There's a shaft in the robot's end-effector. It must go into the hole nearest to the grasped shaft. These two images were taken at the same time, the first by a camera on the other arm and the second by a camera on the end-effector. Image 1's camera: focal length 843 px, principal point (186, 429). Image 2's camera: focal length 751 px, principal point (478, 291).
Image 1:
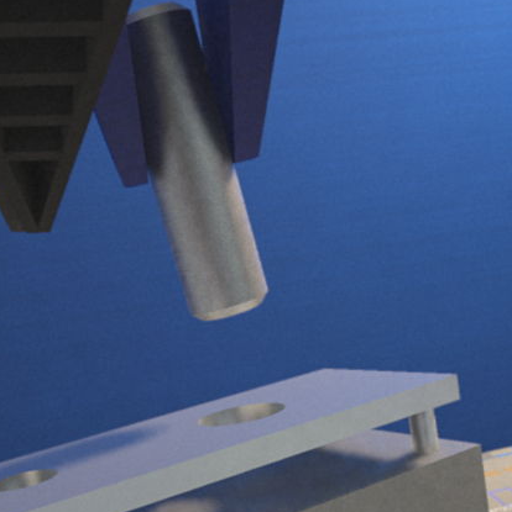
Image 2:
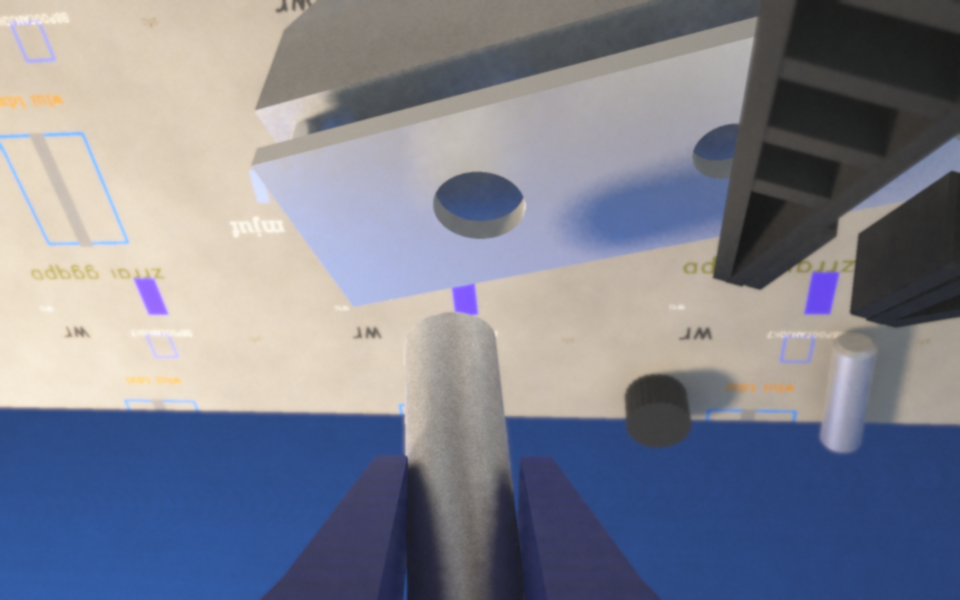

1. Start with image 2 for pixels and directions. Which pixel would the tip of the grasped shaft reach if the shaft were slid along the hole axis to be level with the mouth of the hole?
(455, 258)
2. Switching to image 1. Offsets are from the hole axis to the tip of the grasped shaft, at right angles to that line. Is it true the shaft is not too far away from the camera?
No
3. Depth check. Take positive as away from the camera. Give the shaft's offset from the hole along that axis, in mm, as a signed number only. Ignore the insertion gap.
+16
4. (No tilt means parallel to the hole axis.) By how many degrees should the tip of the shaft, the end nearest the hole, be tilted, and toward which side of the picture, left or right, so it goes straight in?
5° to the left
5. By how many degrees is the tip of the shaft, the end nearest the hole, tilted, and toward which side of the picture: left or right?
5° to the right
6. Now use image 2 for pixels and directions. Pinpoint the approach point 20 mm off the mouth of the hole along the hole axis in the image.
(475, 286)
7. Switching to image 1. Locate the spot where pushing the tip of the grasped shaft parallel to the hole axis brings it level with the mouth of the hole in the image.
(247, 399)
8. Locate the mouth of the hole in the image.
(241, 414)
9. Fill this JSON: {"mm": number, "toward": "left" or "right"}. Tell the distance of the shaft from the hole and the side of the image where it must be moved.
{"mm": 2, "toward": "left"}
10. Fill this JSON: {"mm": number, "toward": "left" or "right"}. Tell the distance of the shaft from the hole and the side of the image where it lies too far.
{"mm": 2, "toward": "right"}
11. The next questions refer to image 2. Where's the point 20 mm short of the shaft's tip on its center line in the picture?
(455, 423)
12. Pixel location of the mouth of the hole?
(479, 206)
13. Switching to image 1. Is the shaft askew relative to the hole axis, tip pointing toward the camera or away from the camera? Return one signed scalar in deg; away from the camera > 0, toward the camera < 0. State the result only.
4
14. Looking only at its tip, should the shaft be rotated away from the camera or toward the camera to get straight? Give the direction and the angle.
Toward the camera, 4°
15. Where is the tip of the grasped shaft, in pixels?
(231, 310)
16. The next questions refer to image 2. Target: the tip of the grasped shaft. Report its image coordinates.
(450, 334)
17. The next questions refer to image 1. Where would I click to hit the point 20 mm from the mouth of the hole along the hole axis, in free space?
(223, 316)
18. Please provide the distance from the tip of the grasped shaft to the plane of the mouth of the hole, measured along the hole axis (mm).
20
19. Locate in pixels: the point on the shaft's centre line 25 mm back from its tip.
(198, 195)
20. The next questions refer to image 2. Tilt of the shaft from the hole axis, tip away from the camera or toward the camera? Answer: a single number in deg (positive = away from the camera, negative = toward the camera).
3
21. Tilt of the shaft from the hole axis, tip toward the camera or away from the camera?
Away
